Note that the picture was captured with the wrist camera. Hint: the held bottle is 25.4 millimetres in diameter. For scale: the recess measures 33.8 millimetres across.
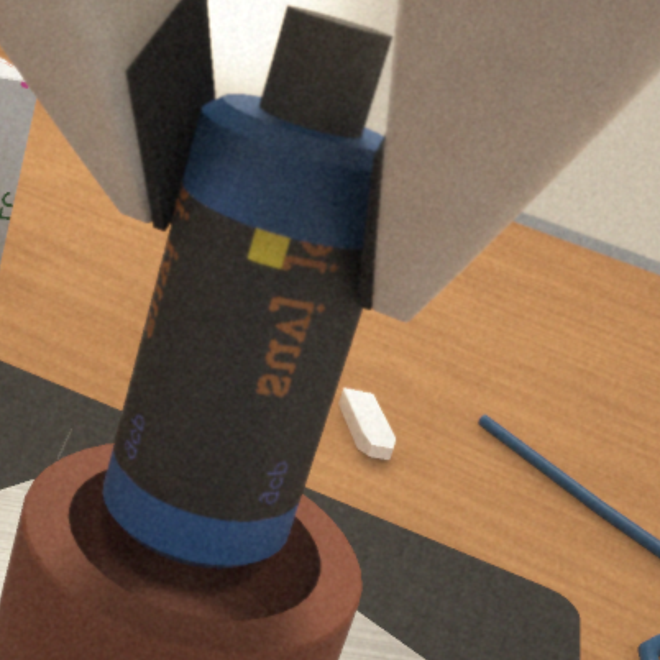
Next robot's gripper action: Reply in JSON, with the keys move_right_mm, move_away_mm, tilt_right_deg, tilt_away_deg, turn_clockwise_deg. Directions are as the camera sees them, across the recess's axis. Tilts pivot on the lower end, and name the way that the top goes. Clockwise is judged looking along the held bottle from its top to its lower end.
{"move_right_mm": 1.0, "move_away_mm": -2.8, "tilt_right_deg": 0, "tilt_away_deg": 0, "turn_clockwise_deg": 0}
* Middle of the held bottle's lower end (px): (193, 517)
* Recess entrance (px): (197, 532)
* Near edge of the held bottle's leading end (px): (179, 562)
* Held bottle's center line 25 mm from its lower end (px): (243, 349)
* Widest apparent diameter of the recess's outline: 260 px
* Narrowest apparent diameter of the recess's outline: 145 px
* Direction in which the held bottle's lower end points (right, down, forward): [-0.27, 0.92, 0.28]
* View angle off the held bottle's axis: 58.4 degrees
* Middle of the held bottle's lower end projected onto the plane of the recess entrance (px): (193, 519)
